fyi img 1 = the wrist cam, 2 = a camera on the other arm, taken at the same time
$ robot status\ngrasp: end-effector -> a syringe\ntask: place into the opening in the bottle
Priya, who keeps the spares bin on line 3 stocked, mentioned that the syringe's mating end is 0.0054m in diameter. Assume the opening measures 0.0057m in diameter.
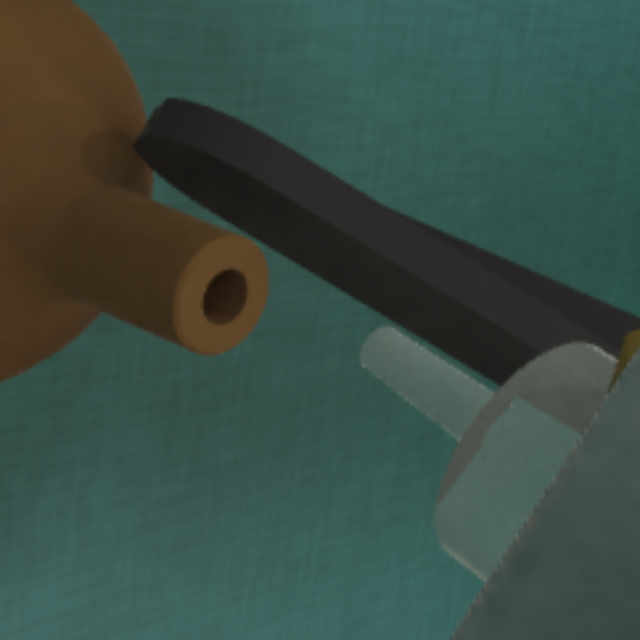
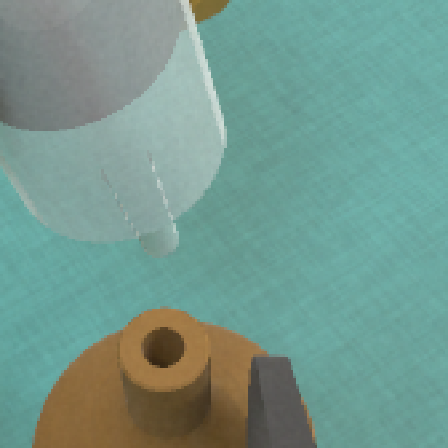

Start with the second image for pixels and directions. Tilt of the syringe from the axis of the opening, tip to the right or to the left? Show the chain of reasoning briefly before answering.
Tip at [160, 241]
30 mm back along its center line: [84, 72]
If it were straight, that would be at [145, 59]
The difference has a component of 61.9 px to the left
At about 11.17 px/mm, that's 61.9 / 11.17 = 5.5 mm
Its back end leans asin(5.5 / 30) = 11° that way, so its tip points to the right
Answer: Right

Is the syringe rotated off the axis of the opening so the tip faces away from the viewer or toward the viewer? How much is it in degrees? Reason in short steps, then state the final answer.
If it were straight, the syringe would be seen about 33° from end-on
It's seen about 33° from end-on
Its back end leans 33 - 33 = 0°
Answer: 0°

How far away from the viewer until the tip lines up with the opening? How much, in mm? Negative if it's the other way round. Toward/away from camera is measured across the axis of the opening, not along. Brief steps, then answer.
The second image: tip at [160, 241], opening at [163, 347]
The first image: tip at [378, 347], opening at [225, 297]
Let g be the gap along the axis, d the offset away from the second image's camera, and s the offset to the right in the second image
s ≈ 0.9 mm
In the second image it looks 12.0 mm out along the axis: 0.45 g + 0.89 d - 0.01 s = 12.0
In the first image it looks 13.2 mm out along the axis: 0.76 g - 0.65 d + 0.06 s = 13.2
Solving: g = 20.1 mm, d = 3.3 mm
Answer: -3.3
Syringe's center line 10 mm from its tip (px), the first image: [458, 403]
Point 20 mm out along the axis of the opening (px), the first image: [390, 367]
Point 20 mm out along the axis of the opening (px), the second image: [155, 267]
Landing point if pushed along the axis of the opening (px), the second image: [167, 323]
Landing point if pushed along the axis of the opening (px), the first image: [208, 276]
